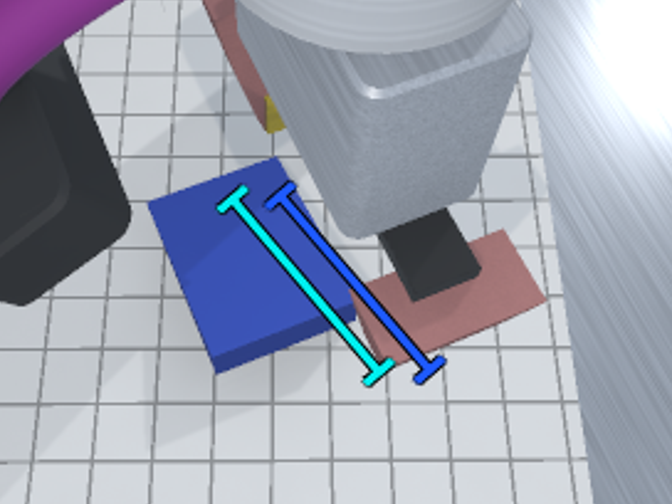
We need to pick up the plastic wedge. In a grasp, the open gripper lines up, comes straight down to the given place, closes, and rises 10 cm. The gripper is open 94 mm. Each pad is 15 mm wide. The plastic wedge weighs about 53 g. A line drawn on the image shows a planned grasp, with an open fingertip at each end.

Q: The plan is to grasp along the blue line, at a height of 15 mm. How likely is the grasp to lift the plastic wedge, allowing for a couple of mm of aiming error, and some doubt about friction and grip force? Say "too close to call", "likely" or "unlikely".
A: unlikely
